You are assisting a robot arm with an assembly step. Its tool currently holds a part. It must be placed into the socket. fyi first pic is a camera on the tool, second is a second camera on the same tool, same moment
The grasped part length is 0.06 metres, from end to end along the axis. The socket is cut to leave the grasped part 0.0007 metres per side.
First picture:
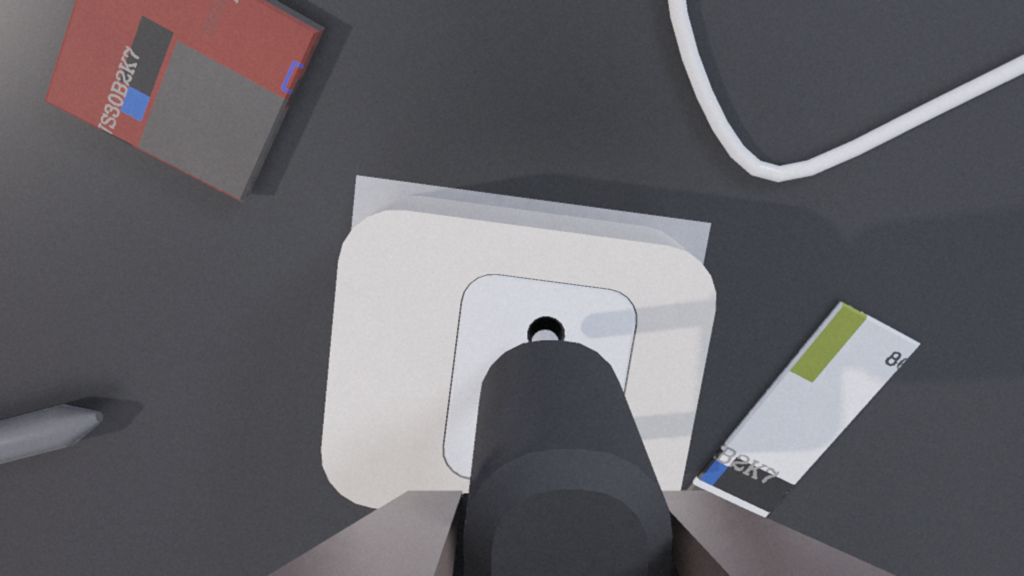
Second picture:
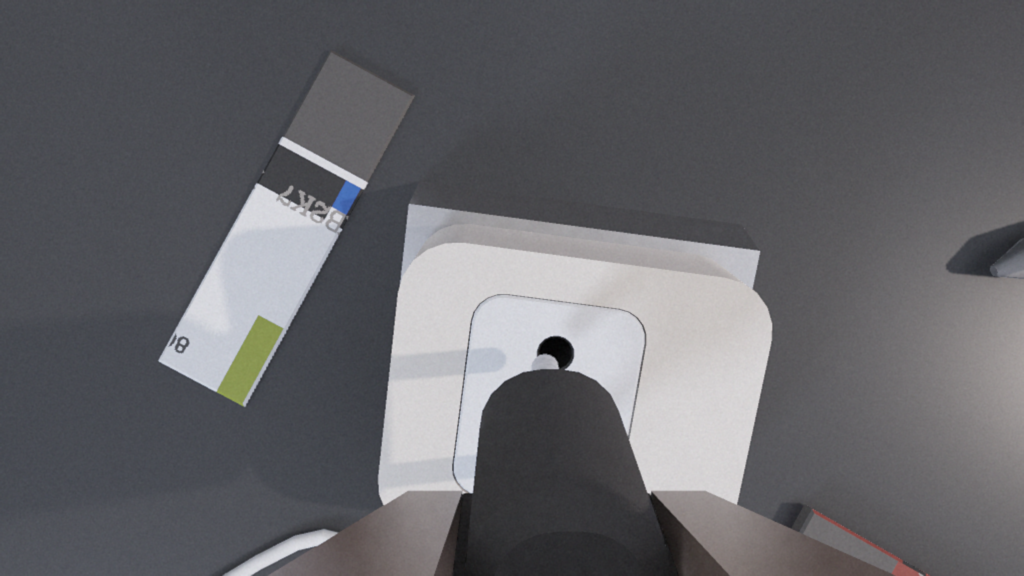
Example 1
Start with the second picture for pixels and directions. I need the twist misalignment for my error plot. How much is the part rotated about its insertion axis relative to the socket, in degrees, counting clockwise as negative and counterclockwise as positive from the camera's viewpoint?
8°

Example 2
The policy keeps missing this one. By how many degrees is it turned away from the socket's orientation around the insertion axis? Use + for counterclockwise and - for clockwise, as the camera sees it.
8°

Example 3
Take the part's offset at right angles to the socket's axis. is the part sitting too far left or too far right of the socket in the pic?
too far left

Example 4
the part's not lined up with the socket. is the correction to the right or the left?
to the right

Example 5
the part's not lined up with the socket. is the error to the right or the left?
to the left
